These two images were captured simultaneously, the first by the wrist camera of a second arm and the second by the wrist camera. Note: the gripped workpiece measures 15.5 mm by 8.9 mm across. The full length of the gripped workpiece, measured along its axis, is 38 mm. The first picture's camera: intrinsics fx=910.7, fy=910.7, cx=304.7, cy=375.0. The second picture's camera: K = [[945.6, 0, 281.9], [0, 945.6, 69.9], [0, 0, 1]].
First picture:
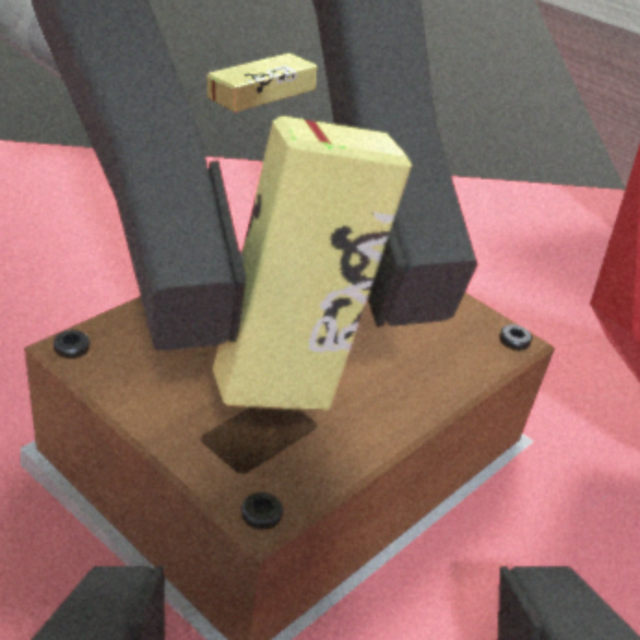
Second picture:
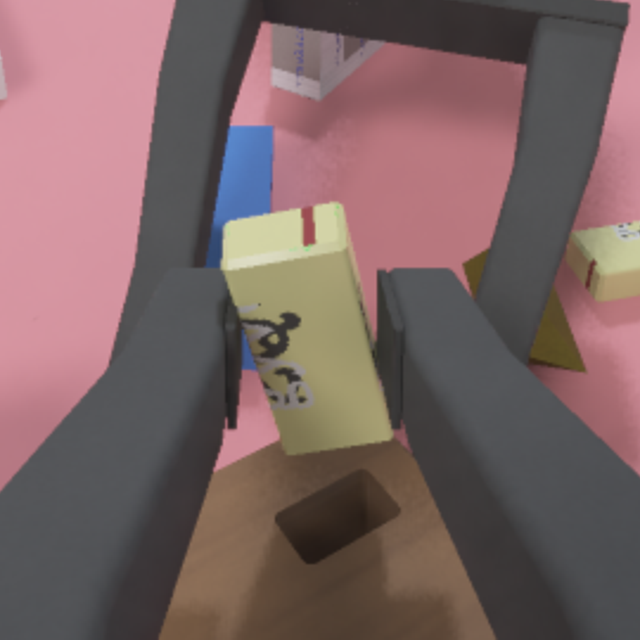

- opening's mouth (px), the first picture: [259, 432]
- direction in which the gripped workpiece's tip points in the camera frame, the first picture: [-0.25, 0.82, 0.52]
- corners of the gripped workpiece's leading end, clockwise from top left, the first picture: [217, 375], [309, 380], [323, 410], [228, 406]

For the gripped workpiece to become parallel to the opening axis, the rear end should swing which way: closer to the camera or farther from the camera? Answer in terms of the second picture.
farther

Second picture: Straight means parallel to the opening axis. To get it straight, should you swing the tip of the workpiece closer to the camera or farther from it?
closer
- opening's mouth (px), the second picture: [337, 514]
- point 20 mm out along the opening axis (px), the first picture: [271, 330]

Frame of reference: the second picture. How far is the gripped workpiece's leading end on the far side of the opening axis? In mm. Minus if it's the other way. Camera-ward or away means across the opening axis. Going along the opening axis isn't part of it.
4.7

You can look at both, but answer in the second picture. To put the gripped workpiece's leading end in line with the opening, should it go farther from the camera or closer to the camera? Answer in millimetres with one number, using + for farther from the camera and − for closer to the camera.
-4.7
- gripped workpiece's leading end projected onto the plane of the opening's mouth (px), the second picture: [339, 487]
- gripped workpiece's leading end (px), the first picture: [270, 392]
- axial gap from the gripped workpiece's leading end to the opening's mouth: 12.5 mm
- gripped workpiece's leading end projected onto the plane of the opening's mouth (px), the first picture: [263, 454]
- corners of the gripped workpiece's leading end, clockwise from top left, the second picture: [291, 411], [382, 397], [388, 439], [292, 453]
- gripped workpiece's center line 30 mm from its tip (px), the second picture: [294, 274]
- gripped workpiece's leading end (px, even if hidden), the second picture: [338, 425]

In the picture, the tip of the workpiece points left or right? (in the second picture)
right

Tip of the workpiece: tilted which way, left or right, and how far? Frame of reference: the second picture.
10° to the right

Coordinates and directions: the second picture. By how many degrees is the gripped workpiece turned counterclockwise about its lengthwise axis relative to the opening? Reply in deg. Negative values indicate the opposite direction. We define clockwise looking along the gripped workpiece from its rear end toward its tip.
-31

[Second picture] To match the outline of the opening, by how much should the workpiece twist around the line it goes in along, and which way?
Anticlockwise, 31°.

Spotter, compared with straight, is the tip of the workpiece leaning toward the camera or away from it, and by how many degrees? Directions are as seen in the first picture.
Toward the camera, 9°

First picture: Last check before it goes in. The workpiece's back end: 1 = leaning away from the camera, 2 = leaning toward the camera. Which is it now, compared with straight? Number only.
1
